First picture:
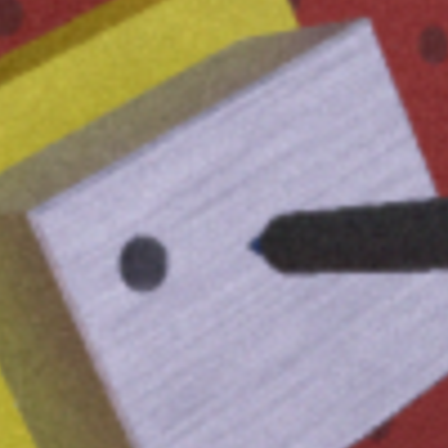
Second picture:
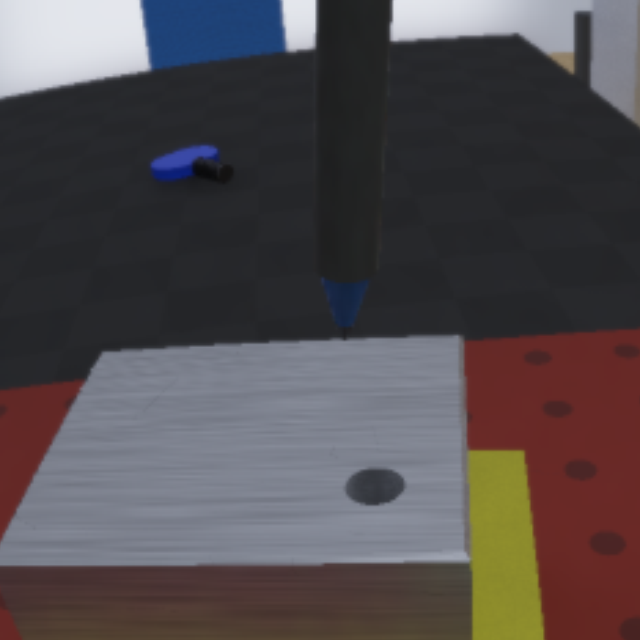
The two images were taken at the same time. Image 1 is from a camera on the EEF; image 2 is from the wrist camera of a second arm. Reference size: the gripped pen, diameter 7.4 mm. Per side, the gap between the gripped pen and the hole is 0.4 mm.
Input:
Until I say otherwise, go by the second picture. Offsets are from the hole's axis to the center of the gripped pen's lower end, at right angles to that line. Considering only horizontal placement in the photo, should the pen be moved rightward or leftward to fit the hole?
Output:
It should be moved rightward.
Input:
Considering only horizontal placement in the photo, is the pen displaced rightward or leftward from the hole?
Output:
It's displaced leftward.
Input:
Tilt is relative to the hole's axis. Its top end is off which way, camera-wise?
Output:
Toward the camera.
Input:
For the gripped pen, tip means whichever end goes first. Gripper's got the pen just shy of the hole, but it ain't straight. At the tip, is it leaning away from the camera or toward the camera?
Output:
Away
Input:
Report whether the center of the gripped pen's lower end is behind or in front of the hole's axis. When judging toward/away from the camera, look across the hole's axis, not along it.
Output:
In front
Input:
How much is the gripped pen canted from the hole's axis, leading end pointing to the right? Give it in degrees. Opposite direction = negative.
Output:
-5.7
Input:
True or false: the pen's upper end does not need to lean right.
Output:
true
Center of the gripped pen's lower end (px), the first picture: [249, 246]
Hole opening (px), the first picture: [144, 263]
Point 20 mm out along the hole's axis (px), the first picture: [227, 268]
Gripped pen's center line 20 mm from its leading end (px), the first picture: [329, 241]
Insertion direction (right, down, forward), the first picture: [-0.48, 0.02, 0.88]
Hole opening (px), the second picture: [374, 485]
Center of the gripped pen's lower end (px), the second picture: [344, 339]
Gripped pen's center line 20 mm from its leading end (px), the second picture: [348, 189]
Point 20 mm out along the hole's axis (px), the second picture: [363, 358]
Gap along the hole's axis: 24.2 mm
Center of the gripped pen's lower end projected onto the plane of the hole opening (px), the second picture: [360, 497]
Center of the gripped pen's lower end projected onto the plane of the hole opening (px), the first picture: [146, 242]
